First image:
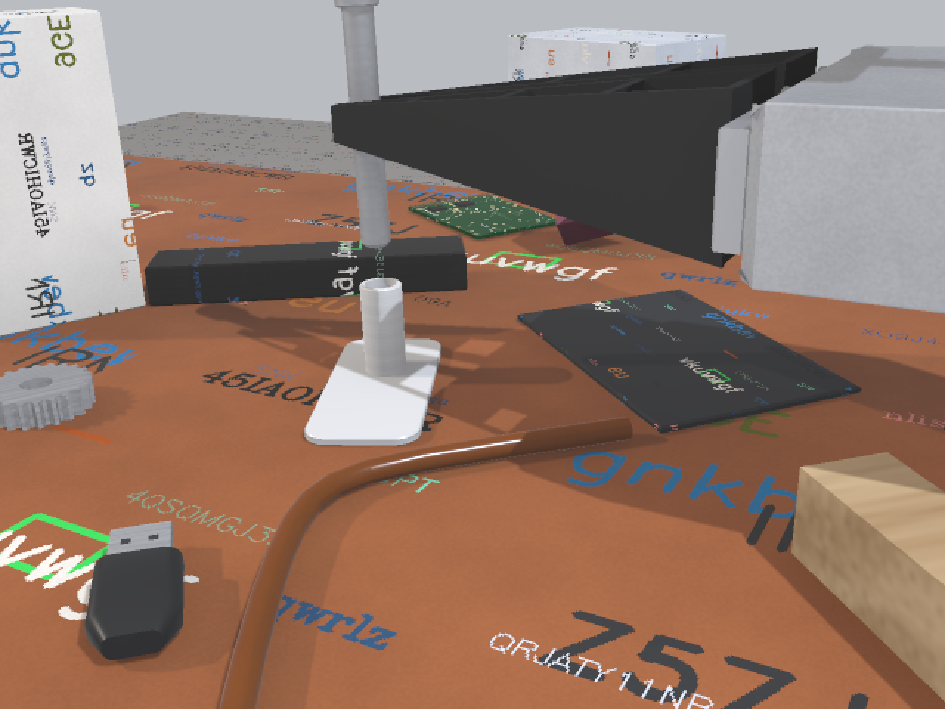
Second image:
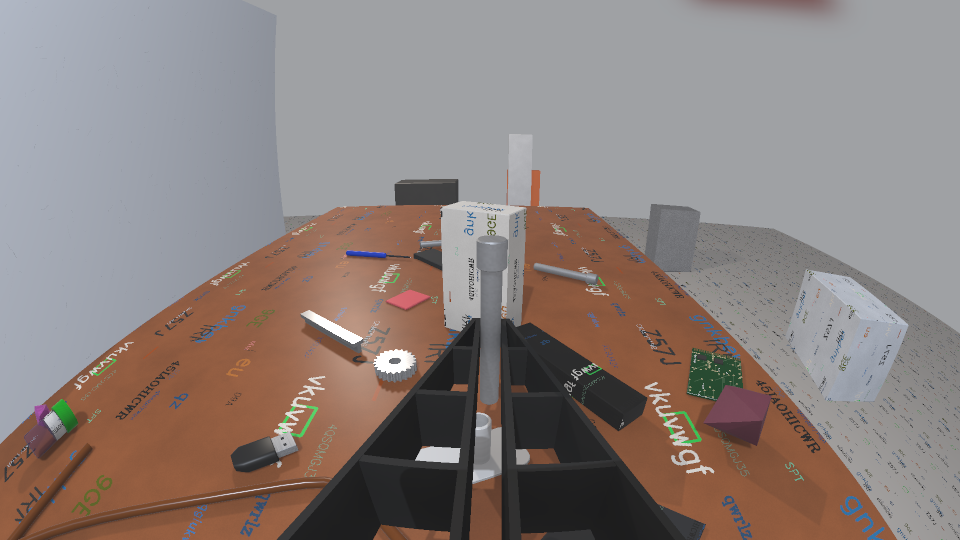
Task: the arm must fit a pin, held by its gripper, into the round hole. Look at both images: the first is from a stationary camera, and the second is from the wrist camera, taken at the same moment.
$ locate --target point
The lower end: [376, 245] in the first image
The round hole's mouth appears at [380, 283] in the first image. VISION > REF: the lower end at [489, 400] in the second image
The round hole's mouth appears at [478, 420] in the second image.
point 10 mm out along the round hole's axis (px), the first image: [378, 248]
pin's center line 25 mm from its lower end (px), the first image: [369, 154]
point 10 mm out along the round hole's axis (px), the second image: [478, 404]
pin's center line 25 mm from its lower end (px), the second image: [490, 353]
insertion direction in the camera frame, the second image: [0.00, 0.94, 0.35]
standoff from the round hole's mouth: 9.2 mm
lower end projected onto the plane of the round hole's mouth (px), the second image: [488, 415]
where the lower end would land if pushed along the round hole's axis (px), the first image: [378, 277]
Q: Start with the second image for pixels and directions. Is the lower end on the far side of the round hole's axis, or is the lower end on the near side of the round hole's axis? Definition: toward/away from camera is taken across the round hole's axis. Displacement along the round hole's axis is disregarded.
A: far side
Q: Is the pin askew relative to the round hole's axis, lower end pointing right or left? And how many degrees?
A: 0 deg
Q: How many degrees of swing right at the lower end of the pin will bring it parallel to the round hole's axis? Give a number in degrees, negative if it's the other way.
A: 0
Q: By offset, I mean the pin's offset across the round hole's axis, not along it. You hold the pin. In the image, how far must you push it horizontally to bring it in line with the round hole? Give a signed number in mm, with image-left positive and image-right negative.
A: +4.4 mm
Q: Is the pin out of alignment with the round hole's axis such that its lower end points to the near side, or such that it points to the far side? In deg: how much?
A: 1 deg to the near side
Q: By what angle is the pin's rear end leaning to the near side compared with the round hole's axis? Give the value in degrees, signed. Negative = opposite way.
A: -1
